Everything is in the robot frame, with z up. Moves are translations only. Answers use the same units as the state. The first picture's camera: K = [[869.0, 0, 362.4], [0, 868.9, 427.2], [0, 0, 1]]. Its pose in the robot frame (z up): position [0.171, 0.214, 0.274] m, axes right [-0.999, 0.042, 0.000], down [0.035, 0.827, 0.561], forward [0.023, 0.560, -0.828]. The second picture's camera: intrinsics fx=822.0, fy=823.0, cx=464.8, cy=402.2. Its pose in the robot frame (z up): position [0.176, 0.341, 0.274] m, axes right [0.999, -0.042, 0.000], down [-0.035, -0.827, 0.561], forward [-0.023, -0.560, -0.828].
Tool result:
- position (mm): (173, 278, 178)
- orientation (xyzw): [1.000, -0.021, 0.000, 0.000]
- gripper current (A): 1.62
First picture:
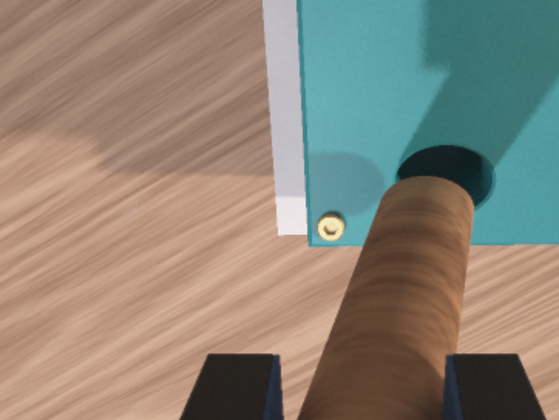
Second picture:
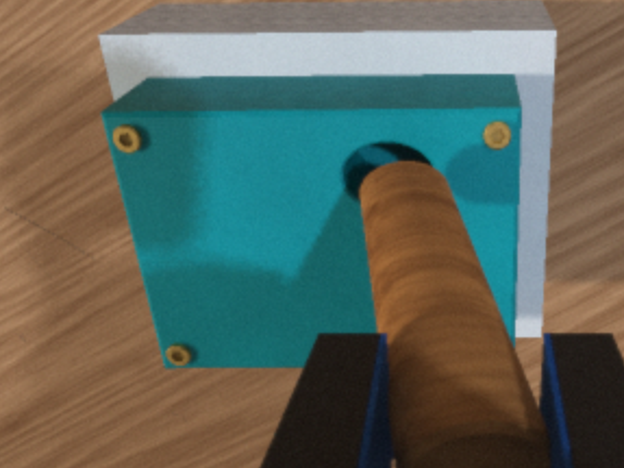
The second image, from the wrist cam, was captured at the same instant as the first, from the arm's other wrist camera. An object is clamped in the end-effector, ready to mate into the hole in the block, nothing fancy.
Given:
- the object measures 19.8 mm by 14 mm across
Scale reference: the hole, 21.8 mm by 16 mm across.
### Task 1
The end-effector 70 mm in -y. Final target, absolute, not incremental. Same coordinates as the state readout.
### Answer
(173, 208, 178)
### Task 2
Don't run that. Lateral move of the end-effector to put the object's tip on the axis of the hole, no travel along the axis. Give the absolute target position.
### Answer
(168, 277, 178)
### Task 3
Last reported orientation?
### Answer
[1.000, -0.021, 0.000, 0.000]
